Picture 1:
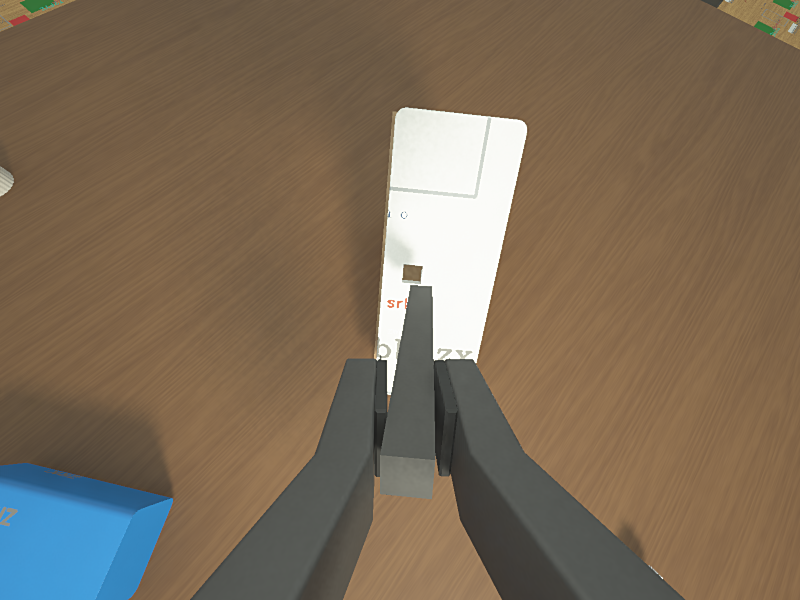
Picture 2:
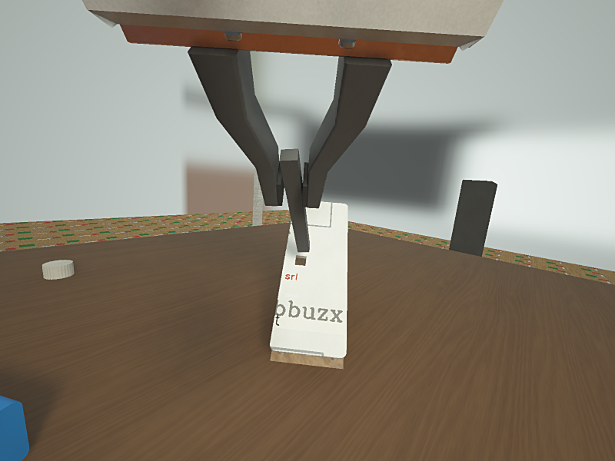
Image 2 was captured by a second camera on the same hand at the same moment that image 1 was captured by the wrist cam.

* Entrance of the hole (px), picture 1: (412, 274)
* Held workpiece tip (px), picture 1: (420, 295)
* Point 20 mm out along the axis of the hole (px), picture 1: (414, 289)
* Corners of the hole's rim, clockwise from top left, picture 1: (403, 264), (423, 266), (420, 284), (401, 282)
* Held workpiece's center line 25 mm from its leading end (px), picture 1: (418, 321)
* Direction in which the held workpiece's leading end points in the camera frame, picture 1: [0.09, -0.37, 0.93]
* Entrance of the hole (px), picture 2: (300, 260)
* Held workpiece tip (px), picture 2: (303, 247)
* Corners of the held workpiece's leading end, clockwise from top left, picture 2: (298, 242), (309, 242), (309, 252), (297, 252)
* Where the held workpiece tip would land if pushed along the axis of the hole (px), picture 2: (303, 261)
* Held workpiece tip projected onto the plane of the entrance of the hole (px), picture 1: (417, 277)
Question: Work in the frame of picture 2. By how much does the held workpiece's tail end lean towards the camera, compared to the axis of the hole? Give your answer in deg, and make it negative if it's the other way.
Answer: -1
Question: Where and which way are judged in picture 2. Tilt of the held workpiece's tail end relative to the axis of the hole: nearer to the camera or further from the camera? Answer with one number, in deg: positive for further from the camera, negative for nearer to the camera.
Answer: 1
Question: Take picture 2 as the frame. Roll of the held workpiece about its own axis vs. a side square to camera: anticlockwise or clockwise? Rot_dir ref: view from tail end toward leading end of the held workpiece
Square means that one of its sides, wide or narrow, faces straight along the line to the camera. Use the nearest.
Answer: Clockwise
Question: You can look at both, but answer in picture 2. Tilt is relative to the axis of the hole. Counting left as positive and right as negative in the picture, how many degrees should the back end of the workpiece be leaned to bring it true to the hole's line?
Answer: -5°
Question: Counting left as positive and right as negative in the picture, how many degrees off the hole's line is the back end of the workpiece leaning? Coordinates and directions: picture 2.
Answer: 5°
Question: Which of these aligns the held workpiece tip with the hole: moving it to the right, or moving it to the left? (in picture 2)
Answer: Left
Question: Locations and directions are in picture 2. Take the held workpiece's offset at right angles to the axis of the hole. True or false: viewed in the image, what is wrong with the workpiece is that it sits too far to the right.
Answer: True
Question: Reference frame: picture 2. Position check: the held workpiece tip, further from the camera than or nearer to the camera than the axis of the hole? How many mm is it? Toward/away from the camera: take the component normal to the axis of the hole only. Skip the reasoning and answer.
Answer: 1.4 mm nearer
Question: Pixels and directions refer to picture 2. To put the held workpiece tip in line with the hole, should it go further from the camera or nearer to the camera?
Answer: Further
